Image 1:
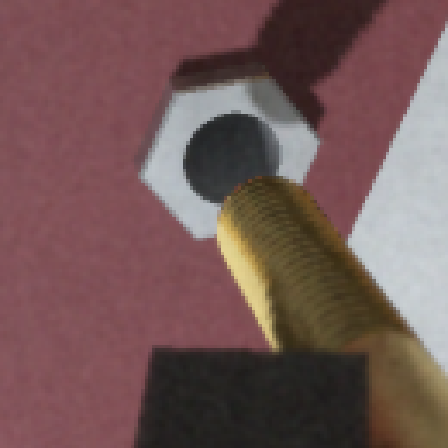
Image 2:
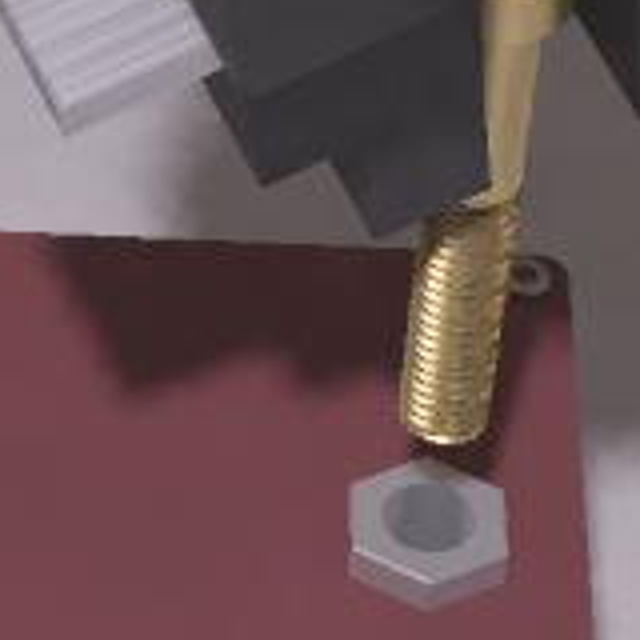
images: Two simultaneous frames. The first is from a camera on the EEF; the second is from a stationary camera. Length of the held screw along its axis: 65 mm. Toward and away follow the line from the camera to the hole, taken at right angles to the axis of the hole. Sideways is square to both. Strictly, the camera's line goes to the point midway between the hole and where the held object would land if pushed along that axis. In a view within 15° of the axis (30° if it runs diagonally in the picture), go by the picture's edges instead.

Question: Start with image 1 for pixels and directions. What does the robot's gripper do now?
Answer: It's lined up and straight, so slide it straight in.
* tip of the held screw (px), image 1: (265, 222)
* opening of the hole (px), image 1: (232, 159)
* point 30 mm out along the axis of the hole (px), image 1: (302, 290)
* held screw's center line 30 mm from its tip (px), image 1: (362, 373)
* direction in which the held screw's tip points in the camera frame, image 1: [-0.29, -0.24, 0.93]
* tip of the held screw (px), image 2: (443, 415)
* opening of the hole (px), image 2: (428, 517)
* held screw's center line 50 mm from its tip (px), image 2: (491, 45)
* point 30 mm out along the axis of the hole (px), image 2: (456, 321)
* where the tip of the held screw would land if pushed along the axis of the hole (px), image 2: (428, 517)
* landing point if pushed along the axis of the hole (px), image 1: (232, 159)
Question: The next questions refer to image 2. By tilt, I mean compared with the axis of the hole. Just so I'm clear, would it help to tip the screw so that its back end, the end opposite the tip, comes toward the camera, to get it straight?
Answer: Yes
